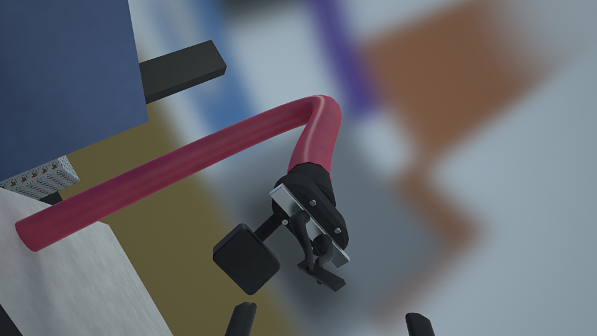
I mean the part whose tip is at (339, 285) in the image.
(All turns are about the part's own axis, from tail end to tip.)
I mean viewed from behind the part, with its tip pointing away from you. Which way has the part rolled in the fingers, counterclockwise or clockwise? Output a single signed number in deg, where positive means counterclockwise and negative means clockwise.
17

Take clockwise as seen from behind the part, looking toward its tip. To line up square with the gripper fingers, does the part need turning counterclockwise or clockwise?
clockwise

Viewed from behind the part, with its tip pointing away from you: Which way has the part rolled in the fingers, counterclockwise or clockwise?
counterclockwise

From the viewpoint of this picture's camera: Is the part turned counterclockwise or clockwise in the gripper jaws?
clockwise
